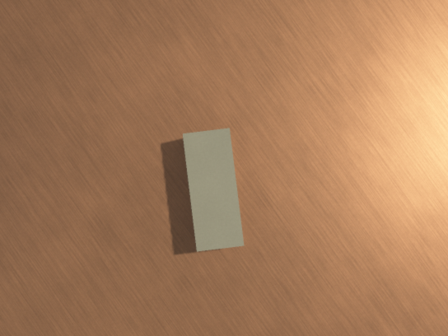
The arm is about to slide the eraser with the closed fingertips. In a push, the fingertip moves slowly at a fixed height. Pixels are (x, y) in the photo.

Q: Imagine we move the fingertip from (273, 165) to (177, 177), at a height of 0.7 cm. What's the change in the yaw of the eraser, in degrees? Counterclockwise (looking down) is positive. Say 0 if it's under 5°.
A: 52
